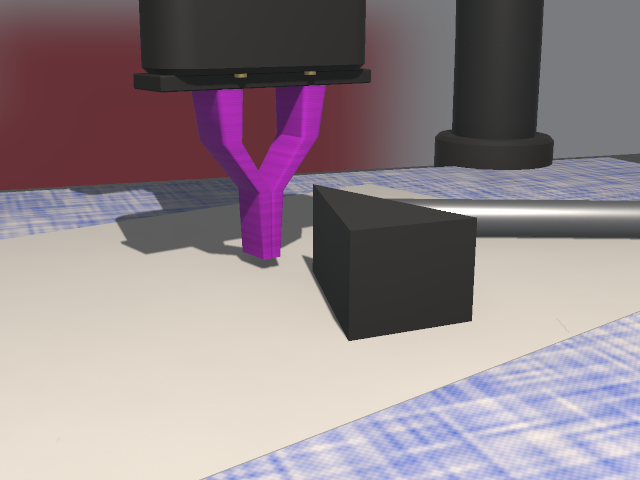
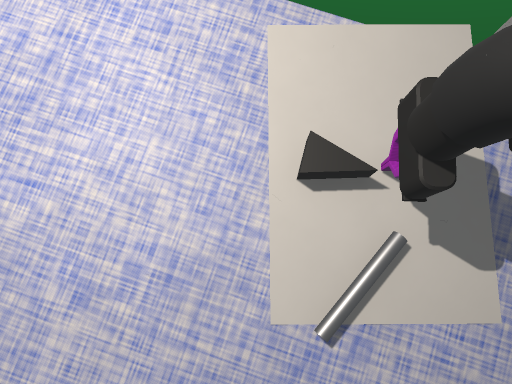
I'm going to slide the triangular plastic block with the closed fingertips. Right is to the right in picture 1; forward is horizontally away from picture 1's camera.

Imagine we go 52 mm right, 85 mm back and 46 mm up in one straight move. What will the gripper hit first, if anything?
The triangular plastic block
